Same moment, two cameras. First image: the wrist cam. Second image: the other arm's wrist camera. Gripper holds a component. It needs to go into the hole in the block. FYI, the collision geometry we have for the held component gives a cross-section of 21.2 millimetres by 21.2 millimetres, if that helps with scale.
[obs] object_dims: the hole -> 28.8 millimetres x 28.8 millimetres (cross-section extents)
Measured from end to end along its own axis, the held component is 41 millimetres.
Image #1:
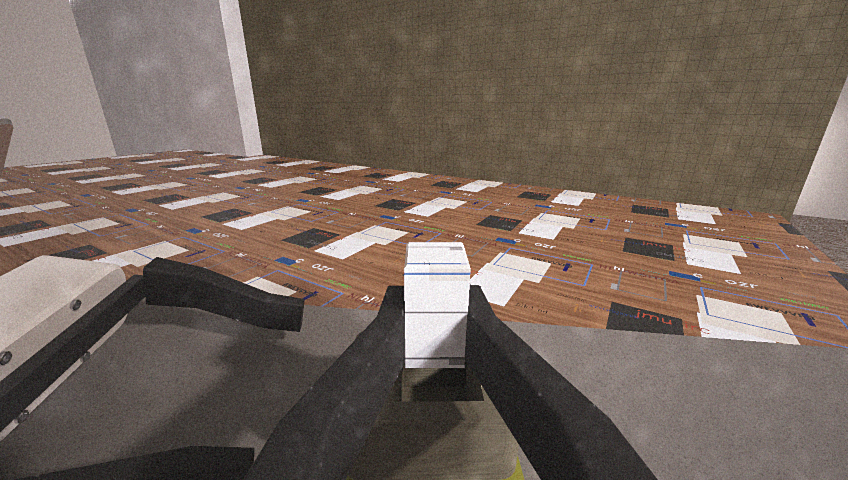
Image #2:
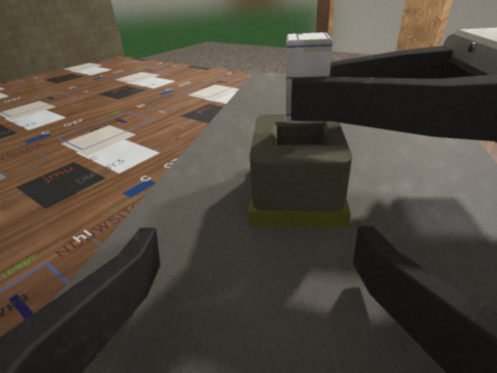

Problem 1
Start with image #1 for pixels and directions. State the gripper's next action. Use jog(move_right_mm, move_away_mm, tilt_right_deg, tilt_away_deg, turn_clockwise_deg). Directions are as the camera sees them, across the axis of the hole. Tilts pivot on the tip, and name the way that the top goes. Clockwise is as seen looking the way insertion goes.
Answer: jog(1.3, 1.4, 0, 0, 0)
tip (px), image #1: [433, 350]
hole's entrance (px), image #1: [436, 369]
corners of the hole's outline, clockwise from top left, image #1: [402, 346], [467, 346], [477, 396], [399, 397]
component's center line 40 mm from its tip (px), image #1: [436, 256]
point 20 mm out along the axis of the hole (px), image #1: [437, 327]
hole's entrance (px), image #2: [301, 132]
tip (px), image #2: [304, 116]
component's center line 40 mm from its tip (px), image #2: [307, 39]
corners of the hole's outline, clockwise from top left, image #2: [276, 123], [323, 122], [328, 143], [275, 143]
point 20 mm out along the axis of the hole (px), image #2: [302, 99]
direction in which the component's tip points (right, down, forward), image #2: [0.05, 0.84, 0.55]
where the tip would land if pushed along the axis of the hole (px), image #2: [303, 133]
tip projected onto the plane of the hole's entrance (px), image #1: [433, 371]
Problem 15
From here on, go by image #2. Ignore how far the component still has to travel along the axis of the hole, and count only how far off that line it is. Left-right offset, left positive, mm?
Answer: -1.4 mm
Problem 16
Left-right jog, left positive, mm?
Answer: 1.4 mm
